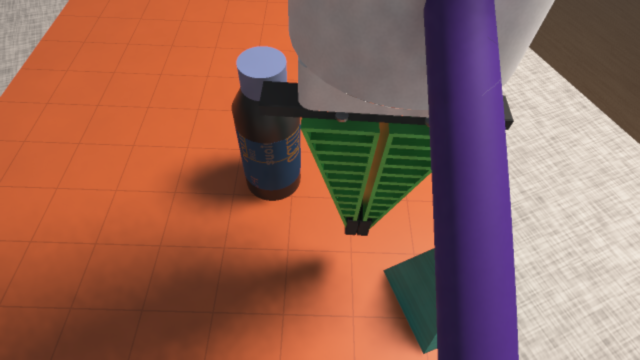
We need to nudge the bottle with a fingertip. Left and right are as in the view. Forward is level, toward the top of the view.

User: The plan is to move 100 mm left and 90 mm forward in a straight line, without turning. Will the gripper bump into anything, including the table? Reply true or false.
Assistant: true
